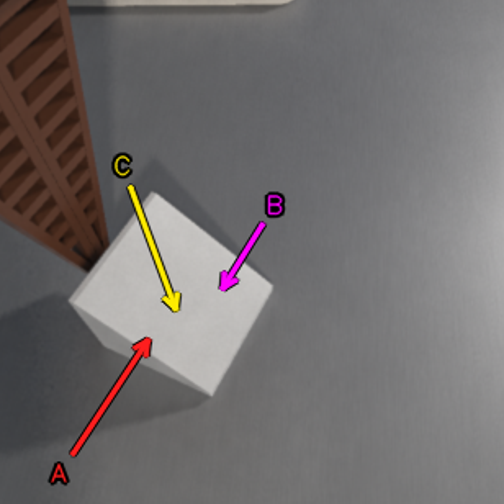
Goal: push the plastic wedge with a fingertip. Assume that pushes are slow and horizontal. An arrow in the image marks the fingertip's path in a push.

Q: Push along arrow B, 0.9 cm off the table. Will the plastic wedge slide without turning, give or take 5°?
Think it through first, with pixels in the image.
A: The push goes from (262, 224) to (223, 287).
In the image, it goes mostly down.
The center of mass is at (169, 294). Projected to the push's height, it's at (171, 299).
The push's line passes right of the center of mass.
Pushing down, right of the center of mass, turns it clockwise.
Answer: No
